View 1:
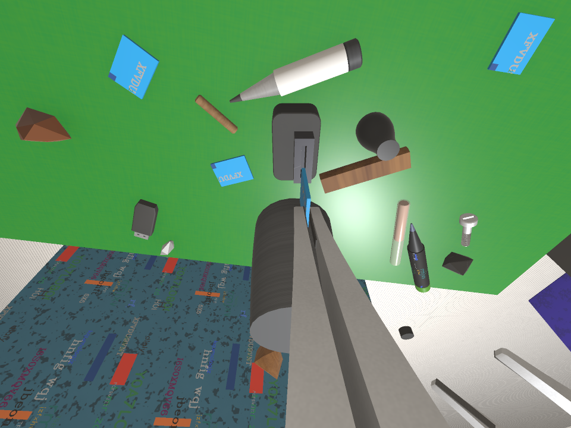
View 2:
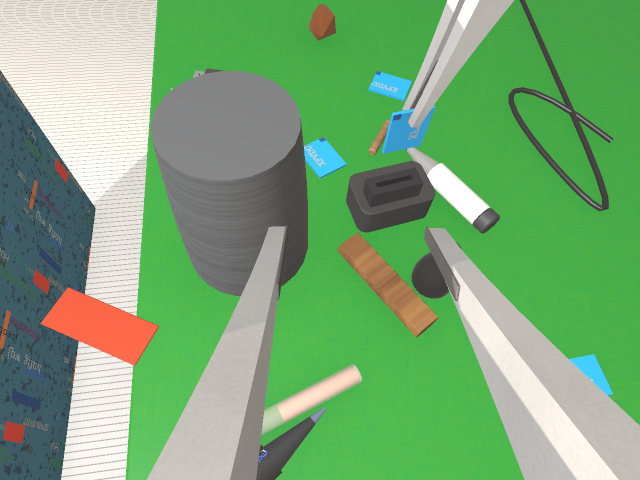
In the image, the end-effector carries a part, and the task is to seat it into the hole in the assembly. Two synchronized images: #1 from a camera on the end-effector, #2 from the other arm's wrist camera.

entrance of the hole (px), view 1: (303, 162)
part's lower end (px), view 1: (302, 184)
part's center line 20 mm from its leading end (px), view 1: (305, 203)
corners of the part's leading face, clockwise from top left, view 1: (301, 167), (305, 167), (302, 199), (299, 199)
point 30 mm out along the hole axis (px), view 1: (306, 184)
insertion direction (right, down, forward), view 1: [0.00, -0.62, 0.78]
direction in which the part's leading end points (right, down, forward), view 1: [-0.04, -0.63, 0.78]
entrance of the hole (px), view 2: (394, 181)
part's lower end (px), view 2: (401, 148)
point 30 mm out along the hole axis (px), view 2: (404, 150)
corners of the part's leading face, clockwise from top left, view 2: (382, 151), (419, 143), (420, 145), (383, 154)
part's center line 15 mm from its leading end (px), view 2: (406, 131)
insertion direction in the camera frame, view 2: [-0.04, 0.50, 0.87]
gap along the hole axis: 28.9 mm
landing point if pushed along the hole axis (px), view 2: (392, 178)
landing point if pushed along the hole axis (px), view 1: (300, 163)

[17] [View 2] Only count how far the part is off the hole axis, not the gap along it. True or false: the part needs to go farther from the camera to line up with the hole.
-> False

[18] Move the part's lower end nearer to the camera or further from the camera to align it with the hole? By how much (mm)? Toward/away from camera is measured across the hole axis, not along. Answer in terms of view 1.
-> 0.2 mm nearer

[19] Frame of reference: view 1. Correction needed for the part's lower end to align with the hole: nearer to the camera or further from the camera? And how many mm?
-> 0.2 mm nearer
